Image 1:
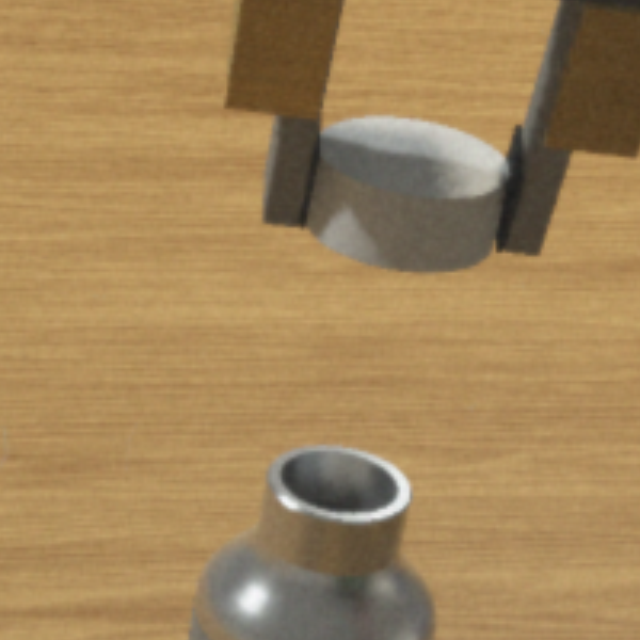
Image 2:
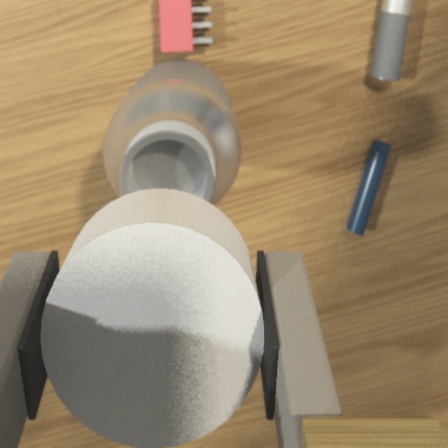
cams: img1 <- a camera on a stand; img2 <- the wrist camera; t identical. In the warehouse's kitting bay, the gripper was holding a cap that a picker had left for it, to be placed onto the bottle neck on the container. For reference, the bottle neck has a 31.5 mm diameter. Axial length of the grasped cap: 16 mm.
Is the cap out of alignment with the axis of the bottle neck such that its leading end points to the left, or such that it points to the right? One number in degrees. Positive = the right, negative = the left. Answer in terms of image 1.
0

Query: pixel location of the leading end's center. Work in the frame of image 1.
(398,230)

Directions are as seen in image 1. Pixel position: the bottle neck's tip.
(339,481)

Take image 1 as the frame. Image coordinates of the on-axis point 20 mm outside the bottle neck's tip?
(355,400)

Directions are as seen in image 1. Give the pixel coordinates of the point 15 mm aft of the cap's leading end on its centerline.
(412,160)

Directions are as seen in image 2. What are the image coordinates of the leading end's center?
(159,282)

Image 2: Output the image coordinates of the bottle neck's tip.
(167,179)

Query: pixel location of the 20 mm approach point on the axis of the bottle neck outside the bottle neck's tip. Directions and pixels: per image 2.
(162,205)

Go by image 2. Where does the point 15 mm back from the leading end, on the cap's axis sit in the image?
(153,331)

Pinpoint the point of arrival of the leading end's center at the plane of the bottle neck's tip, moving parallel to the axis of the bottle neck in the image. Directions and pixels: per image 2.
(174,178)

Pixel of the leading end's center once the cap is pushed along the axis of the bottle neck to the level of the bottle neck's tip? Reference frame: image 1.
(350,482)
